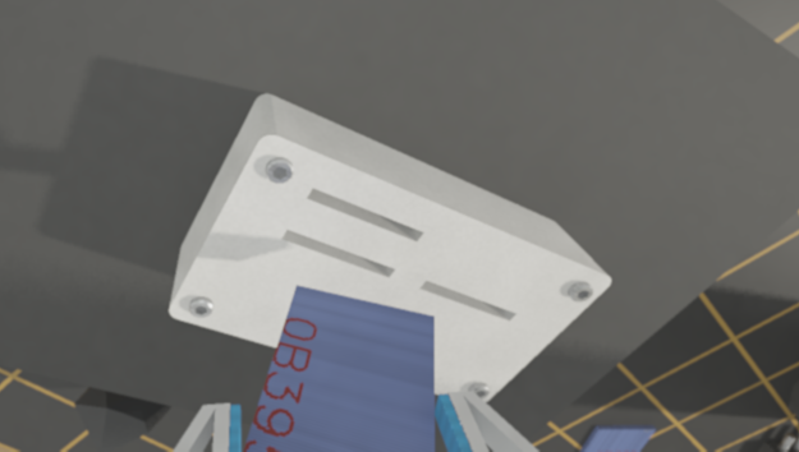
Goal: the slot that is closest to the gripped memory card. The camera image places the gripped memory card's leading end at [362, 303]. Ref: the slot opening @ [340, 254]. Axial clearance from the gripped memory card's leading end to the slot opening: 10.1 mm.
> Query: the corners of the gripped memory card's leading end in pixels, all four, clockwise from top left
[296, 284], [434, 315], [432, 323], [296, 291]
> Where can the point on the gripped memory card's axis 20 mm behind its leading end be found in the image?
[344, 415]
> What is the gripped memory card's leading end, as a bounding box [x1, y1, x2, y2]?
[296, 284, 434, 323]
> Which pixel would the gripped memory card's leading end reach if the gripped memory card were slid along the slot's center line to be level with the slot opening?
[350, 263]
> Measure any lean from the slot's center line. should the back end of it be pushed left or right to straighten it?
right
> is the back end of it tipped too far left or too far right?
left
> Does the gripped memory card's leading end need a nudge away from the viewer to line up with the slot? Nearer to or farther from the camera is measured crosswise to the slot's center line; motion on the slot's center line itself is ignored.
No
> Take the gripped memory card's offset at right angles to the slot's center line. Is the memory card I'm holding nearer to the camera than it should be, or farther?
It's farther than it should be.
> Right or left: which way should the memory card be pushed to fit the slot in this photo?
It should be pushed to the left.
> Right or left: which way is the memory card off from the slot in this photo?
It's off to the right.
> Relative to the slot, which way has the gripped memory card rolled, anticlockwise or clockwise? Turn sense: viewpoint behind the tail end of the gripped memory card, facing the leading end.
Anticlockwise
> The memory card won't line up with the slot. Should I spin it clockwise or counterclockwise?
Spin it 25.9° clockwise.
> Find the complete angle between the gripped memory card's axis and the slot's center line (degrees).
20.2°
